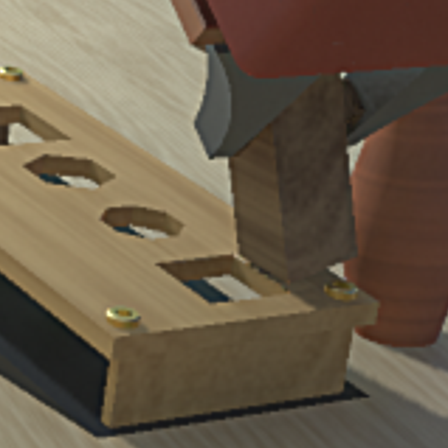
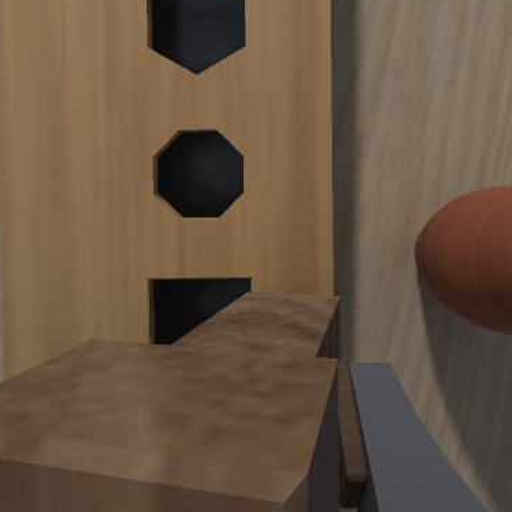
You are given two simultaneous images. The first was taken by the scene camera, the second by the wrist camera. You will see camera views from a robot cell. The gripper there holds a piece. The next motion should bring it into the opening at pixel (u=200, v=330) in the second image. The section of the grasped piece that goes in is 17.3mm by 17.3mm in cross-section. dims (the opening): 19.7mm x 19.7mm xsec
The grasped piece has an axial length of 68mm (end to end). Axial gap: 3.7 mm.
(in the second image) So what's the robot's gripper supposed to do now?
Tilt the piece's back end 14.8 deg right and 3.2 deg away from the camera, pivoting on its leading end. Move the piece 17 mm left. Then guide it straight in.
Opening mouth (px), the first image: (222, 278)
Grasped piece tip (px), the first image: (297, 255)
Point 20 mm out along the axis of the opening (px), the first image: (237, 188)
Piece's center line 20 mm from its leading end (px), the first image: (288, 169)
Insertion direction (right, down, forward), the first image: [-0.09, 0.95, 0.31]
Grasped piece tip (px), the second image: (293, 341)
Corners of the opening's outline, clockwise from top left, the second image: (148, 279), (251, 278), (252, 380), (150, 381)
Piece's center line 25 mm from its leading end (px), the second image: (262, 390)
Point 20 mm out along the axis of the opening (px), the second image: (188, 371)
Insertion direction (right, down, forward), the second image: [0.00, -0.02, 1.00]
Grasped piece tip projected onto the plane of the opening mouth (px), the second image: (291, 334)
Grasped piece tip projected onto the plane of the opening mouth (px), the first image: (294, 271)
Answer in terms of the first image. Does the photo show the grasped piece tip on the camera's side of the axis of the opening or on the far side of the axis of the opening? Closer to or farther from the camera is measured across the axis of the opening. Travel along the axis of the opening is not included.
Far side
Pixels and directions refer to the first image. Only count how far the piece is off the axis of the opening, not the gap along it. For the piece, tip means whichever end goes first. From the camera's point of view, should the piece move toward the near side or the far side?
Toward the near side.
